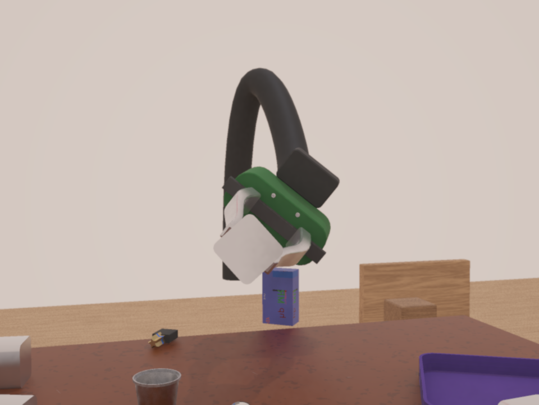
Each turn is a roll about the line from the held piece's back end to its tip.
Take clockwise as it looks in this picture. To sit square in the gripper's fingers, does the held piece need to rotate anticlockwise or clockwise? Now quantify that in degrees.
anticlockwise, 8.9°
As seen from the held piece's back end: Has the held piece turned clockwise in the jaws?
no
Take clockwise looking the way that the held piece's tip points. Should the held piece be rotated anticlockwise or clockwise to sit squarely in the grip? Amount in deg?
clockwise, 8.9°
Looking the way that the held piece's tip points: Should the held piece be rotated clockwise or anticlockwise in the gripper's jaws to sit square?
clockwise
